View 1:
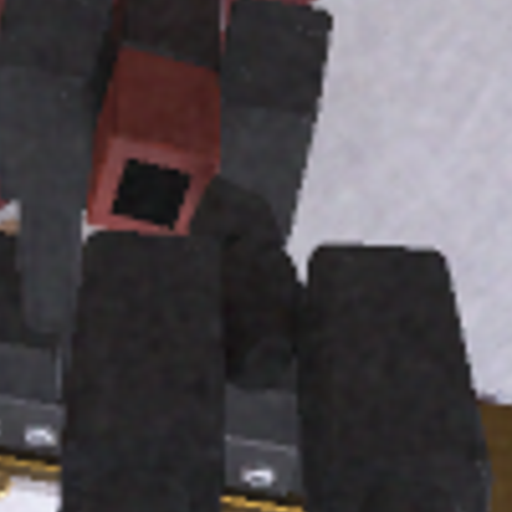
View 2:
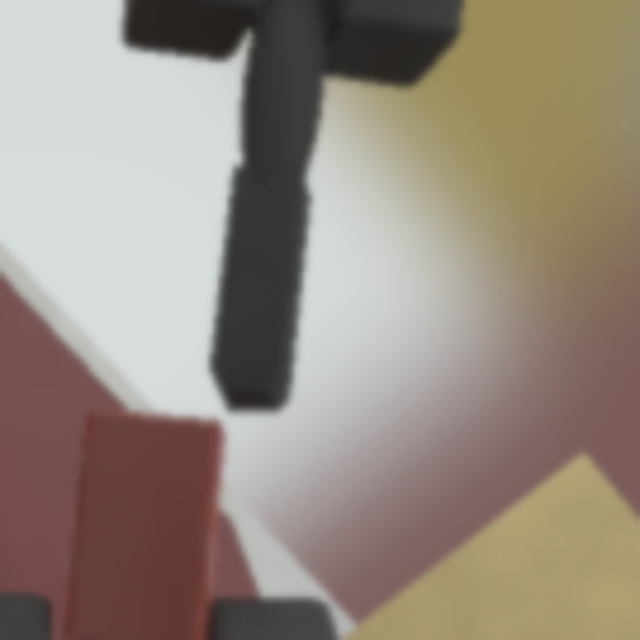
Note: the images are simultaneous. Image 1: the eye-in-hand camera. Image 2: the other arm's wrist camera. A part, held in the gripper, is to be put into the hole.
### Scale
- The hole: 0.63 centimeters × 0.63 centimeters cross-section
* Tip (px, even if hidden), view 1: (225, 208)
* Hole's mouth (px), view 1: (151, 194)
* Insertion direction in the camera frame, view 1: [0.04, -0.54, 0.84]
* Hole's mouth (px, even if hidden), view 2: (158, 421)
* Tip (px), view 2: (248, 402)
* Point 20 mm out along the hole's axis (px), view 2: (184, 166)
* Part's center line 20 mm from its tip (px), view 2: (273, 176)
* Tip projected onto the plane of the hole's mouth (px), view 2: (245, 431)
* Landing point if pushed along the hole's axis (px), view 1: (225, 195)
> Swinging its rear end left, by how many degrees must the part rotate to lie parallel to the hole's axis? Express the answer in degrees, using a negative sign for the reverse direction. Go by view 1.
4
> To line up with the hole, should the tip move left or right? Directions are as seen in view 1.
Left
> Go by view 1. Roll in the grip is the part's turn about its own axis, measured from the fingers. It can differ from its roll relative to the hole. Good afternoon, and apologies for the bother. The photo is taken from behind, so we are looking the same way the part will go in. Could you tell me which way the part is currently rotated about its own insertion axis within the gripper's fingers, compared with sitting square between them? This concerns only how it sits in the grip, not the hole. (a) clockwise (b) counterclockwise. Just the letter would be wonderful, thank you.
a
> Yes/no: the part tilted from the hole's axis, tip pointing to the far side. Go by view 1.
Yes
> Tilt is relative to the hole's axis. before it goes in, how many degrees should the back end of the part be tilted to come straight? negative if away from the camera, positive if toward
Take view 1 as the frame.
-15°
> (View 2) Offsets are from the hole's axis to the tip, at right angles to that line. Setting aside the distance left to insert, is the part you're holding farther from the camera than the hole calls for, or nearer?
Farther
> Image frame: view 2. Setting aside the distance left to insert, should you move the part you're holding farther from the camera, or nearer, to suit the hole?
Nearer
